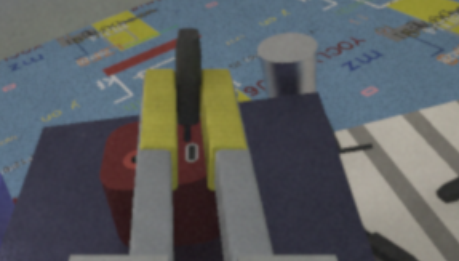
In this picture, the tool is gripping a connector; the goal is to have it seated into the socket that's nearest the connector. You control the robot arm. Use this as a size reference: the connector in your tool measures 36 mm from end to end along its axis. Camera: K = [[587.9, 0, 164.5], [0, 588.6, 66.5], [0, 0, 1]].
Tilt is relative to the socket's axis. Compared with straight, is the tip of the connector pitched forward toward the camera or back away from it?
The tip is pitched forward toward the camera.
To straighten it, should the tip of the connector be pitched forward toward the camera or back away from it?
The tip should be pitched back away from the camera.
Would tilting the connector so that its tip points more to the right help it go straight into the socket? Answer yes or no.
yes
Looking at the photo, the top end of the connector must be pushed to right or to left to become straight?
left
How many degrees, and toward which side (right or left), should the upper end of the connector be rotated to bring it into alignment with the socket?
11° to the left
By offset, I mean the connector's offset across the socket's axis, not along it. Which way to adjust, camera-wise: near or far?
Far.
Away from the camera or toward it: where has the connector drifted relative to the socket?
Toward it
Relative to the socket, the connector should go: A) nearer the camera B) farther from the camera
B
